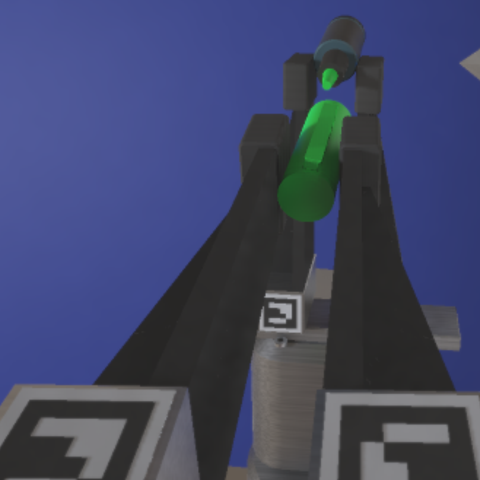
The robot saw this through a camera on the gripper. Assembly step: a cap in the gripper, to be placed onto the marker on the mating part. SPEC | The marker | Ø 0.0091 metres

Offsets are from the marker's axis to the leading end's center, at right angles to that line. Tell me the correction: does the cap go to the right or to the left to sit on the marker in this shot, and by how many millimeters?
To the left, 4 millimeters
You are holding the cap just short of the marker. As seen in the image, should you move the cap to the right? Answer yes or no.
No
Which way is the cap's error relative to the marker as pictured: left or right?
Right
